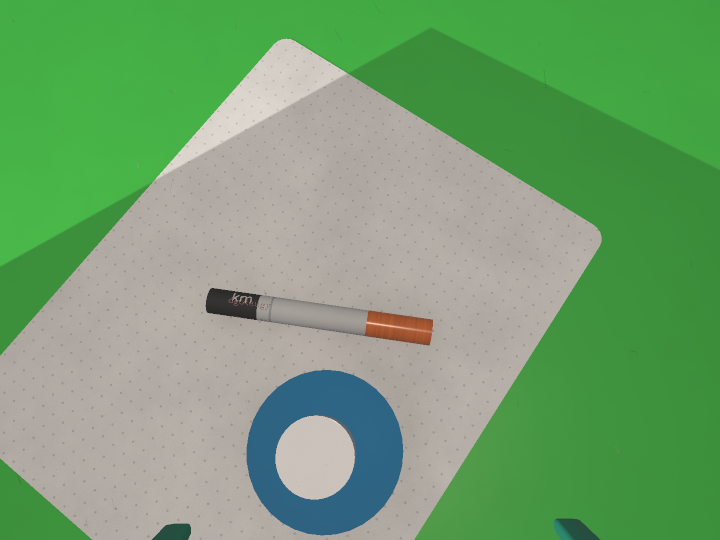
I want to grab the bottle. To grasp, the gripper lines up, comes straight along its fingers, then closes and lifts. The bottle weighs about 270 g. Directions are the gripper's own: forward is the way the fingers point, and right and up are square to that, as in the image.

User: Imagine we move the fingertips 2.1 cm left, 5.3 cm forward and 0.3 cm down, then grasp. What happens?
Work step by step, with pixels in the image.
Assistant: Open fingertips: (182, 466) and (443, 462)
Their height above the table: 13.6 cm
Way in: clear.
The fingers overlap it by 0.4 cm from their tips.
Width at the pads: 2.7 cm
Once gripped, the pads press on it about 10° from head-on.
Weight: about 270 g
Center of mass: (331, 444)
The pads can hold that.
Answer: It's held firmly, and lifts cleanly.
